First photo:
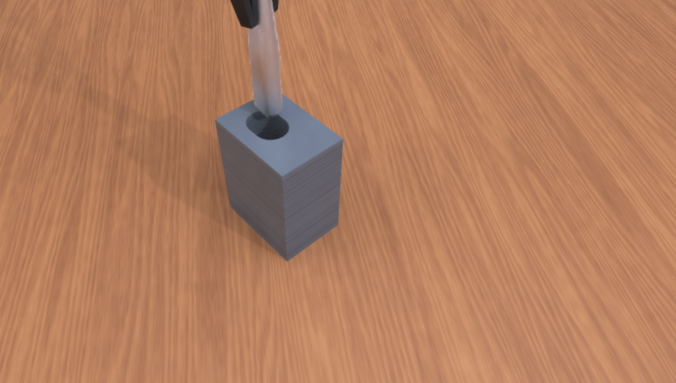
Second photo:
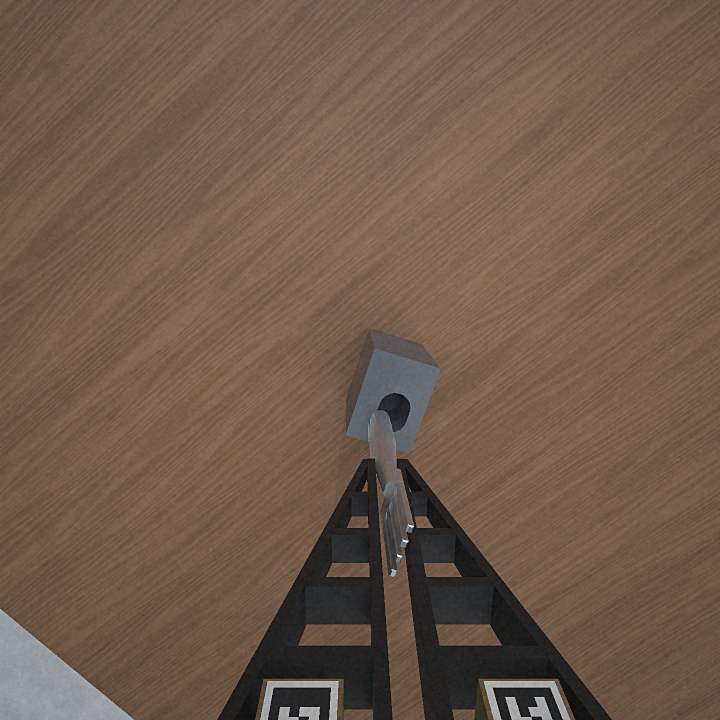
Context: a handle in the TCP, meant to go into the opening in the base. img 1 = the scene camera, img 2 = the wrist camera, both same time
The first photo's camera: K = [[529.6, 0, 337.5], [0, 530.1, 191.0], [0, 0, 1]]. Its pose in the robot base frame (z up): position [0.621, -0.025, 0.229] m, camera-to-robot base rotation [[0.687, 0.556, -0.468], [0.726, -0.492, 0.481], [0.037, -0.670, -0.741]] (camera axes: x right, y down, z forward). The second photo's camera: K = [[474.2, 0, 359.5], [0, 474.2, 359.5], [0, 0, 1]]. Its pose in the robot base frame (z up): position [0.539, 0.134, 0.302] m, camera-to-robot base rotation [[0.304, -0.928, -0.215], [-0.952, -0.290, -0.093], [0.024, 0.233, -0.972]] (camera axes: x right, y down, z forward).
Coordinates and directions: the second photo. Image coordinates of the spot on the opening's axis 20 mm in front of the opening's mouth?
(396, 426)
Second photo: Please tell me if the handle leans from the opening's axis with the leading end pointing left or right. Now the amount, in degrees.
0°
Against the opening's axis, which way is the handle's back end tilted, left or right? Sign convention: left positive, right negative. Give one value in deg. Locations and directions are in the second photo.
0
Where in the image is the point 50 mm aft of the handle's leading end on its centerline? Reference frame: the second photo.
(385, 462)
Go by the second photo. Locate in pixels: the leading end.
(377, 421)
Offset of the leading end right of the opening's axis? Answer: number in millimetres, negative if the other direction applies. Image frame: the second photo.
-8.7
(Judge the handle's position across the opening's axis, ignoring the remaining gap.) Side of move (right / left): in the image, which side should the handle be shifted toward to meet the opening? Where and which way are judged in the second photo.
Right
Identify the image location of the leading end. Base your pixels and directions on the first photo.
(268, 112)
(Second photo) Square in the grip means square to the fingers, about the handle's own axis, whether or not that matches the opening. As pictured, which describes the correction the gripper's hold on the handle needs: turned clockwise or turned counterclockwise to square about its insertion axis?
It needs to be turned counterclockwise.
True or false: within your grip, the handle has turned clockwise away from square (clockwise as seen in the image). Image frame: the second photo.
True
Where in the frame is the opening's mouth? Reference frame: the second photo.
(392, 413)
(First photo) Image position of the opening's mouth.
(267, 124)
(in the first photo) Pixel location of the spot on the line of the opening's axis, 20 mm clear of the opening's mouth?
(264, 90)
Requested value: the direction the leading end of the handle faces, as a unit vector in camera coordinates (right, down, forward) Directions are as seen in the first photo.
[-0.04, 0.67, 0.74]
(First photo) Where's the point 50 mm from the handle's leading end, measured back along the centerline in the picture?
(261, 17)
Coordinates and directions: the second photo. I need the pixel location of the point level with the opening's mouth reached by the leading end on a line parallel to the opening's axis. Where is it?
(377, 421)
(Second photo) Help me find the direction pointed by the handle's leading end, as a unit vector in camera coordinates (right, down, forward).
[-0.03, -0.23, 0.97]
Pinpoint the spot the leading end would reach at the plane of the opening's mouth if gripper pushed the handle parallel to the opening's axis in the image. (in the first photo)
(268, 112)
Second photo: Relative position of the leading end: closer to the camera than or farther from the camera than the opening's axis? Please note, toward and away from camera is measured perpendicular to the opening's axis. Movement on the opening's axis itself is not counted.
Farther
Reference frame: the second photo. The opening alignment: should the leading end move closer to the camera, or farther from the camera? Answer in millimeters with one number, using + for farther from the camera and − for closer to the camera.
-2.8
